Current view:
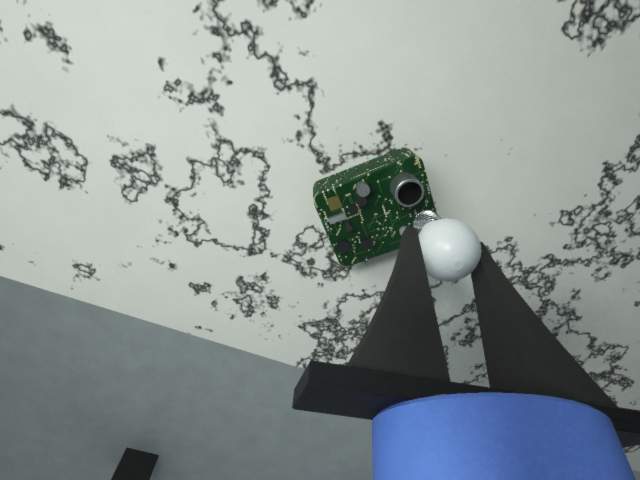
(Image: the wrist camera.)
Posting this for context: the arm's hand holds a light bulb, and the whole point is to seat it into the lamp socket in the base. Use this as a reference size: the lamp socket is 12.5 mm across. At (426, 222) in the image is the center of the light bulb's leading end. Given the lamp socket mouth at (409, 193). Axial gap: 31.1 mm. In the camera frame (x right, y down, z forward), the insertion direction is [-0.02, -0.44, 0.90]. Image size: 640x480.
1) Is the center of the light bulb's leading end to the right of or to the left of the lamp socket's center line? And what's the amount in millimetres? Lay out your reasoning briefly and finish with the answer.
Leading end at (426, 222), lamp socket at (409, 193)
Gap along the axis ≈ 31.1 mm
Pushed straight in, it lands at (408, 198)
Its miss has a component of 0.9 px left
Scale that way ≈ 1.91 px/mm
Offset = 0.9 / 1.91 = 0.5 mm
So: 0.5 mm left
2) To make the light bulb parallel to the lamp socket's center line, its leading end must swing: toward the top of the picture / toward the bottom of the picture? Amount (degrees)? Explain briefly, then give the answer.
Leading end at (426, 222)
30 mm back along its center line: (450, 254)
If it were straight, that would be at (450, 255)
The difference has a component of 0.2 px toward the top of the picture
At about 2.46 px/mm, that's 0.2 / 2.46 = 0.1 mm
Its tail end leans asin(0.1 / 30) = 0° that way
So: 0 deg
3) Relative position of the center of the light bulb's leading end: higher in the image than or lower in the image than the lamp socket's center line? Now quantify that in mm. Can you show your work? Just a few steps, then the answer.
Leading end at (426, 222), lamp socket at (409, 193)
Gap along the axis ≈ 31.1 mm
Pushed straight in, it lands at (408, 198)
Its miss has a component of 5.3 px toward the bottom of the picture
Scale that way ≈ 1.85 px/mm
Offset = 5.3 / 1.85 = 2.9 mm
So: 2.9 mm lower
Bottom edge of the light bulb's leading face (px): (424, 234)
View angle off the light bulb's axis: 29 deg
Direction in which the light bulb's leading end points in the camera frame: [-0.02, -0.44, 0.90]
